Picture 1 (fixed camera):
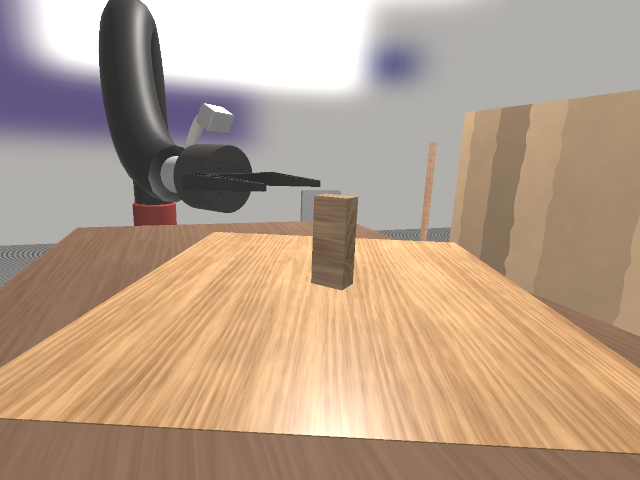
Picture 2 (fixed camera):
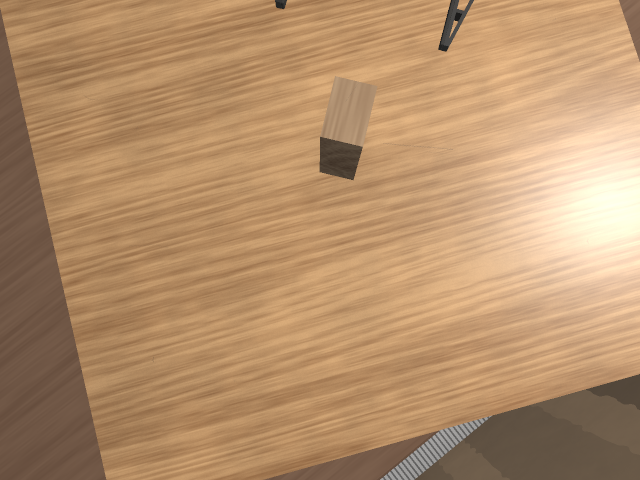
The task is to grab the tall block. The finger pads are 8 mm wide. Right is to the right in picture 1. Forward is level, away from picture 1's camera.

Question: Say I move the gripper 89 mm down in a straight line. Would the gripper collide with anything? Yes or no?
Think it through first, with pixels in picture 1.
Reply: Path of the gripper's tip: (295, 185) to (293, 263)
Height above the table: 104 mm to 15 mm
After 63 mm, the body of the gripper hits the table at (208, 255).
Answer: Yes
